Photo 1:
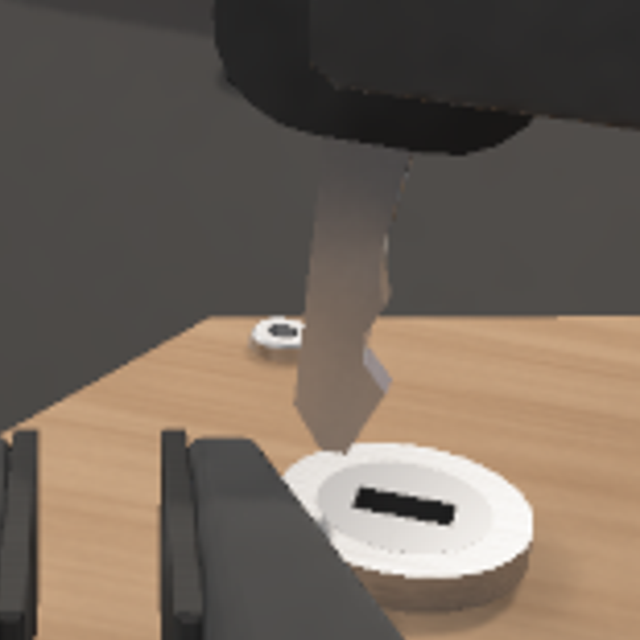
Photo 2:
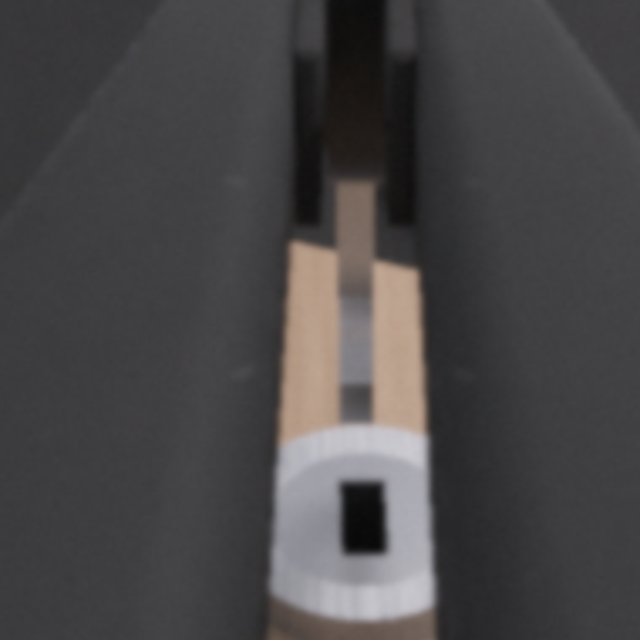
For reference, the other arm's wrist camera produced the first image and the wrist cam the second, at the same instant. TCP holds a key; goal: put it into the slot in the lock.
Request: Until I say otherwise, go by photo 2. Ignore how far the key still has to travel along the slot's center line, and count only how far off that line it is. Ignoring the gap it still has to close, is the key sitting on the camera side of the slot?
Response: No

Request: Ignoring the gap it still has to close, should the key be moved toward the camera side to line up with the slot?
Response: Yes
